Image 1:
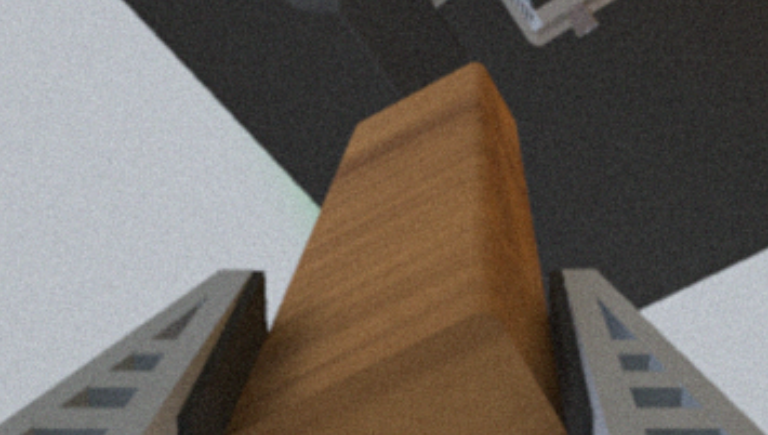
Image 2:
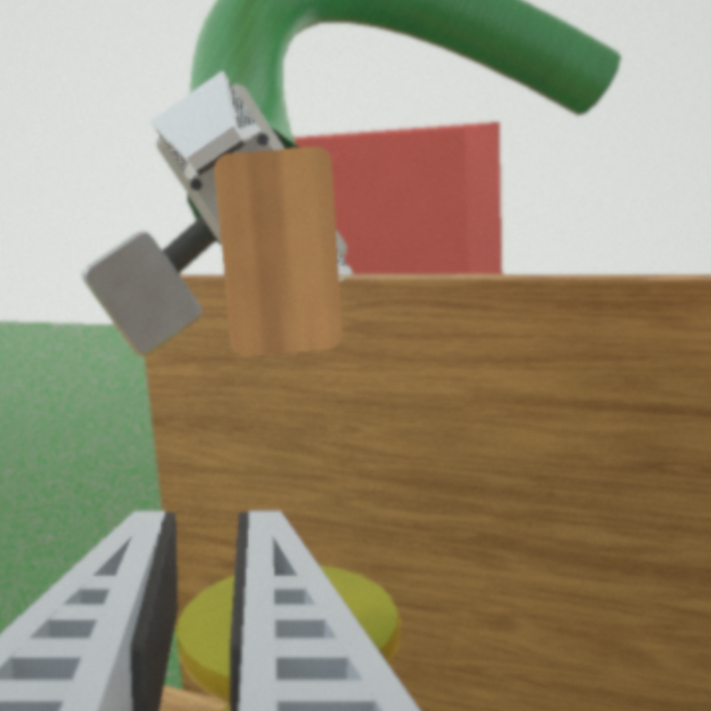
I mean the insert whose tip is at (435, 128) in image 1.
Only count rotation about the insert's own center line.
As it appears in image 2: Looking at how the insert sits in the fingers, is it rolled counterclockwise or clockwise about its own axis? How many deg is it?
Clockwise, 29 degrees
